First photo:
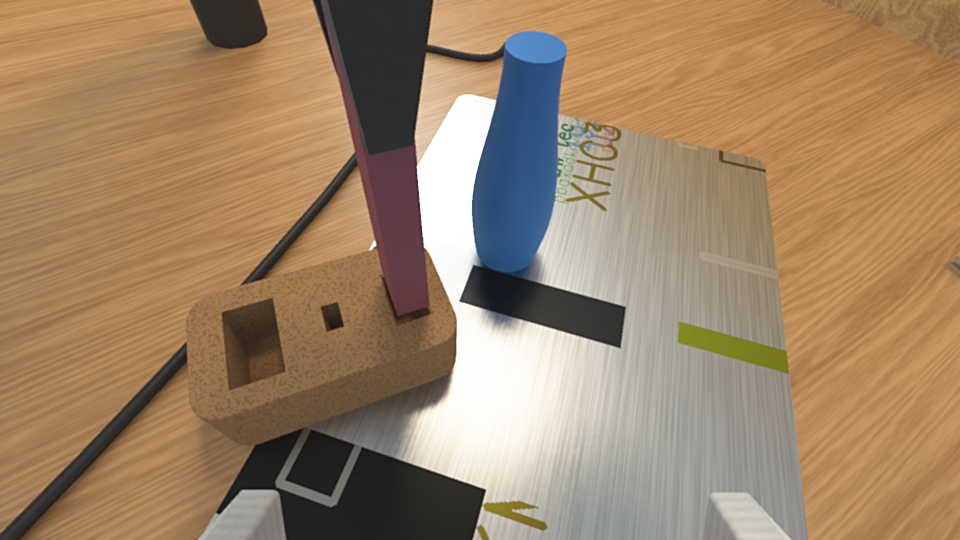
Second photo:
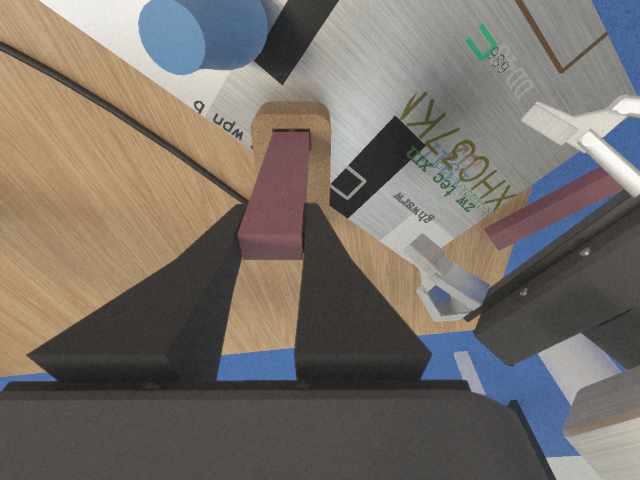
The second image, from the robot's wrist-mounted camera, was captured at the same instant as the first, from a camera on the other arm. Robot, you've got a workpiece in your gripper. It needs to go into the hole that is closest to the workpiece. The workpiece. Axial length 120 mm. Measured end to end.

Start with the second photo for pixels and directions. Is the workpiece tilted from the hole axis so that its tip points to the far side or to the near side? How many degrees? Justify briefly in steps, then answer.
Tip at [291, 141]
50 mm back along its center line: [285, 172]
If it were straight, that would be at [285, 172]
The difference has a component of 0.3 px to the far side
At about 1.49 px/mm, that's 0.3 / 1.49 = 0.2 mm
Its rear end leans asin(0.2 / 50) = 0° that way
=> 0 degrees

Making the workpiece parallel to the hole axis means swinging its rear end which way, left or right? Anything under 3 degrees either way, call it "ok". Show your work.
Tip at [291, 141]
50 mm back along its center line: [285, 172]
If it were straight, that would be at [285, 172]
The difference has a component of 0.2 px right
At about 1.65 px/mm, that's 0.2 / 1.65 = 0.1 mm
Its rear end leans asin(0.1 / 50) = 0° that way
=> ok
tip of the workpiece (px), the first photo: [405, 287]
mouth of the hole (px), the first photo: [405, 294]
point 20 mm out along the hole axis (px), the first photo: [401, 268]
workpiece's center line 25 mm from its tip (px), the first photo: [399, 253]
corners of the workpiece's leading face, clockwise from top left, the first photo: [381, 269], [411, 261], [429, 305], [397, 316]
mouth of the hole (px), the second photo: [292, 139]
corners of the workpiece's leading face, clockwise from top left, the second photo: [273, 132], [309, 132], [309, 151], [275, 151]
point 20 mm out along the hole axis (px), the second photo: [290, 150]
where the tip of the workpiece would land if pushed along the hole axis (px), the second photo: [292, 139]
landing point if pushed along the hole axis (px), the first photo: [406, 294]
